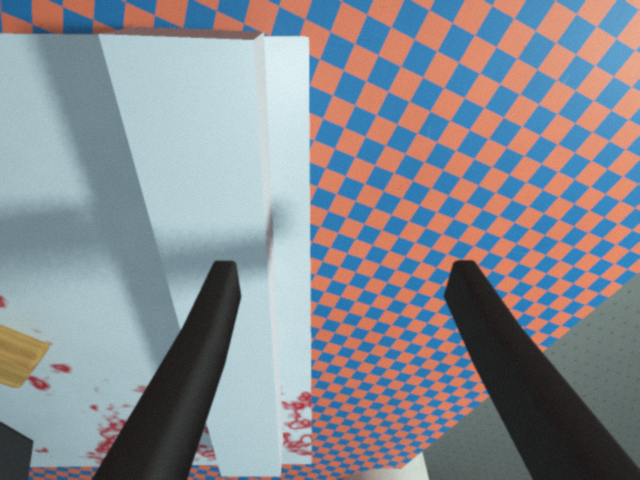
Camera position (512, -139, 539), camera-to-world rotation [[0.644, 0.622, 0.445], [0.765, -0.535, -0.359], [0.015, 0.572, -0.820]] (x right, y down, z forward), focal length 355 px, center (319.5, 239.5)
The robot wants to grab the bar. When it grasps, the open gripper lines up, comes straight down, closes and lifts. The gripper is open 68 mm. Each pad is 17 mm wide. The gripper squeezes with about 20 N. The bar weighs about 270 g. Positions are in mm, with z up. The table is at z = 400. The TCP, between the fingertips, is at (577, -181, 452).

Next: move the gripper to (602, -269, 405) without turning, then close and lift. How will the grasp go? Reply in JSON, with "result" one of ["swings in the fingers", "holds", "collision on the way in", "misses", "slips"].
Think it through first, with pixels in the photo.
Open fingertips: (177, 329) and (300, 328)
Their height above the table: 5 mm
Way in: clear.
The fingers overlap it by 20 mm from their tips.
Width at the pads: 42 mm
Once gripped, the pads press on it head-on.
Weight: about 270 g
Center of mass: (234, 334), 4 mm horizontally from the middle of where it's gripped
The pads can hold that.
Answer: {"result": "holds"}
